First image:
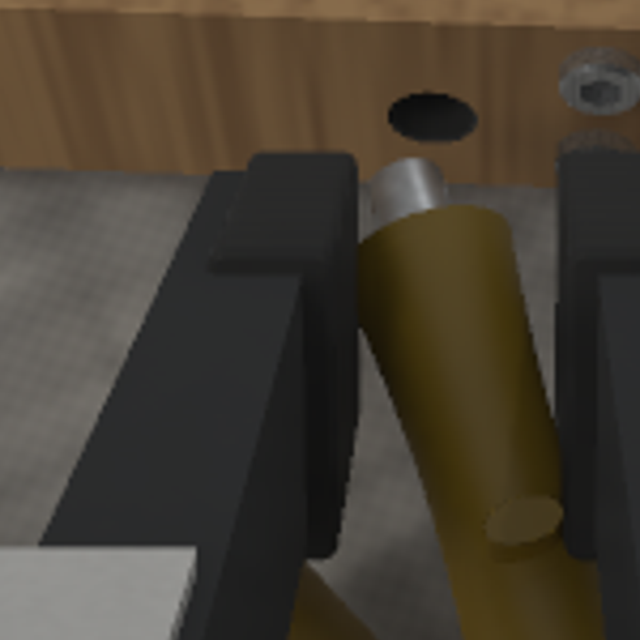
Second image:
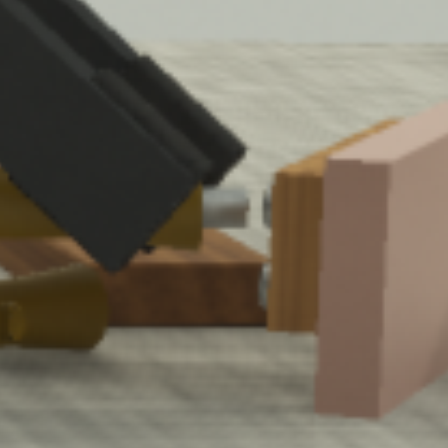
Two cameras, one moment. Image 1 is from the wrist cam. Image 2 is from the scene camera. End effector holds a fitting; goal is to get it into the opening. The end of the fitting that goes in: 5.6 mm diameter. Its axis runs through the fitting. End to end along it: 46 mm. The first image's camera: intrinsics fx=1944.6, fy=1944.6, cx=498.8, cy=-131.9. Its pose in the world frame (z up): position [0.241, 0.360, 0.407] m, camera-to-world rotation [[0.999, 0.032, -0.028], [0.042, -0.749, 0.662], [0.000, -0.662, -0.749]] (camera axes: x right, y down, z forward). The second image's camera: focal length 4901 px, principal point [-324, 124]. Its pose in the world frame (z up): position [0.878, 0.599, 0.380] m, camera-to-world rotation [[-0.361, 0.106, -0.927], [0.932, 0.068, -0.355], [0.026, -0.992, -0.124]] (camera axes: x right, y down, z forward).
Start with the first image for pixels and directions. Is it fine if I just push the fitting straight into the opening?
Not yet. Swing the fitting's rear end 19 degrees to the left, pivoting on its tip. Move the fitting 1.8 mm to the right and 4.2 mm away from the viewer. Then push it straight in.
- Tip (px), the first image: [403, 179]
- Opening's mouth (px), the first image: [432, 118]
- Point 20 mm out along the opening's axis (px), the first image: [413, 359]
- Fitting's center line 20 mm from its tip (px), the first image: [481, 432]
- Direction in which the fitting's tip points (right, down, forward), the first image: [-0.29, -0.73, 0.63]
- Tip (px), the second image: [247, 208]
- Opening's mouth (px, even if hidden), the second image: [302, 245]
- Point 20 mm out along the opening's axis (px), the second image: [160, 234]
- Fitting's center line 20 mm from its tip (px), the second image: [100, 205]
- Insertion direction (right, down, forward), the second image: [0.93, 0.07, -0.36]
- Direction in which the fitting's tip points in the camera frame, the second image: [1.00, 0.02, -0.03]
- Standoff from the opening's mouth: 8.2 mm
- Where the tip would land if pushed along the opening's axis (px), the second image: [306, 213]
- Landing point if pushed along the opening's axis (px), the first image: [411, 85]
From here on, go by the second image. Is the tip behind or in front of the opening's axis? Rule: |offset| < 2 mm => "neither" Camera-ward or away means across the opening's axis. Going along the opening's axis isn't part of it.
neither
